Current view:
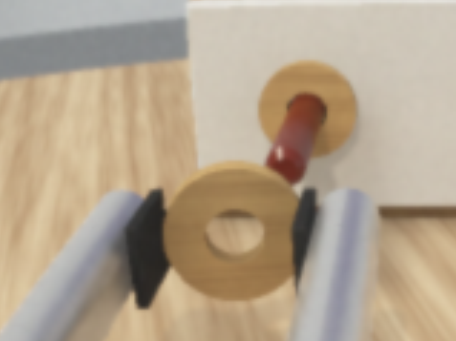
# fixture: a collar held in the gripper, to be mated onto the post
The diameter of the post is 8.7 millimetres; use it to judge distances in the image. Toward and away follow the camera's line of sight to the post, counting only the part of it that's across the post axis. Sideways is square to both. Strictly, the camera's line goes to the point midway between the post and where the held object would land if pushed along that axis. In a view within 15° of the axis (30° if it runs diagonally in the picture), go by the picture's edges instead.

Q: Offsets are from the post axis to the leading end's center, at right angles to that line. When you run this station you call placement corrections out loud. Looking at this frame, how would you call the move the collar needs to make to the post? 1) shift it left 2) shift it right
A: 2

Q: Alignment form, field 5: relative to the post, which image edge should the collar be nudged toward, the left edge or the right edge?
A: Right edge

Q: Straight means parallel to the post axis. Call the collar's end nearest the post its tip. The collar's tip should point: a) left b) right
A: b

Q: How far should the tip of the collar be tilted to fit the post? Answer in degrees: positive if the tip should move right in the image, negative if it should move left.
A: +8°
